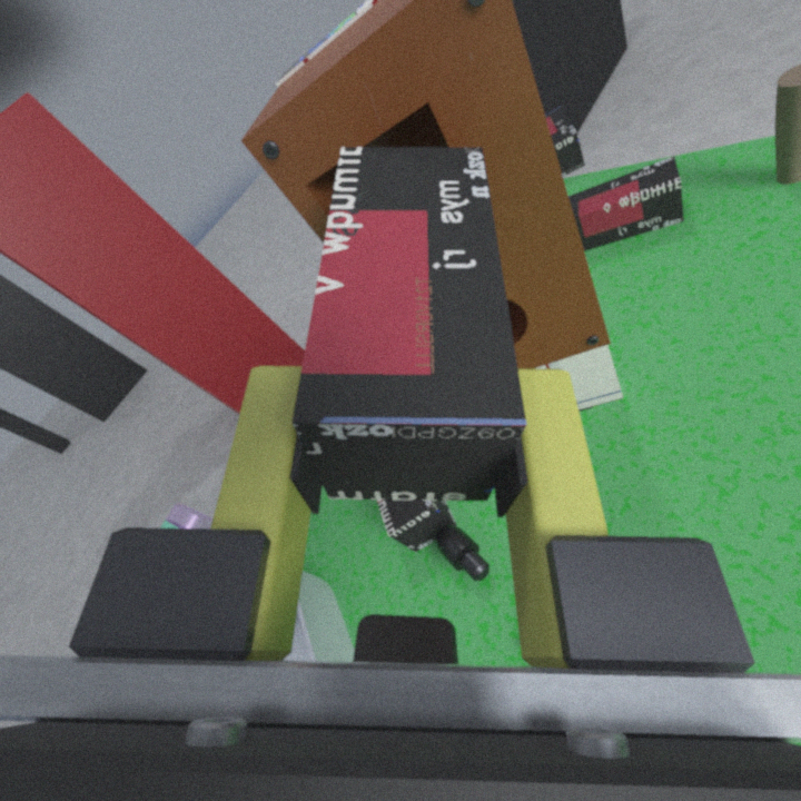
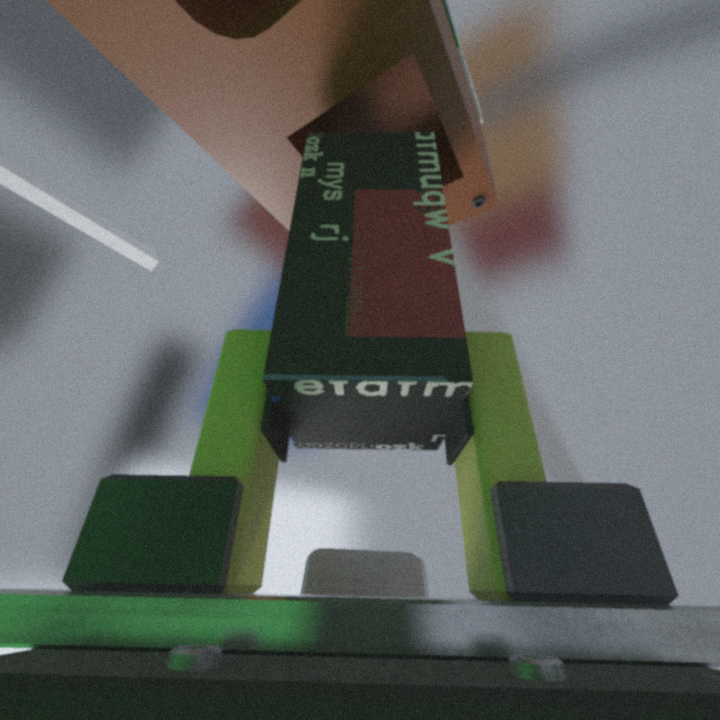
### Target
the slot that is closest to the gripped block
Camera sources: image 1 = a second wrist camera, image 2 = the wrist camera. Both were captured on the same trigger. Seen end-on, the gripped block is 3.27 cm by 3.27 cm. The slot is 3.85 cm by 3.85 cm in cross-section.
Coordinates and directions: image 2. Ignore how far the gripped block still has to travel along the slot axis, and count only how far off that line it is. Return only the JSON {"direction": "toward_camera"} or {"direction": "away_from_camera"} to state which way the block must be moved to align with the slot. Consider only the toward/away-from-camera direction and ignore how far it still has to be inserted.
{"direction": "toward_camera"}
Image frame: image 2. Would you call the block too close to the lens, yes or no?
No
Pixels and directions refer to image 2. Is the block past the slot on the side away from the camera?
Yes
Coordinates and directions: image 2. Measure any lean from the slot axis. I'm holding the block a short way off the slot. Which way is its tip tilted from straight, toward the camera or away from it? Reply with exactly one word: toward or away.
away
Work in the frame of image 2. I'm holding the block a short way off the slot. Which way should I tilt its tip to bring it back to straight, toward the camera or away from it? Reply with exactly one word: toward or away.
toward
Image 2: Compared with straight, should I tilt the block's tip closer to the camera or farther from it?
Closer to the camera.
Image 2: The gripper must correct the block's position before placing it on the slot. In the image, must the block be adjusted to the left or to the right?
To the right
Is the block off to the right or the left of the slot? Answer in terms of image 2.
It's off to the left.
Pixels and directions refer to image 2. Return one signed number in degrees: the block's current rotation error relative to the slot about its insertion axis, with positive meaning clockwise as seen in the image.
31
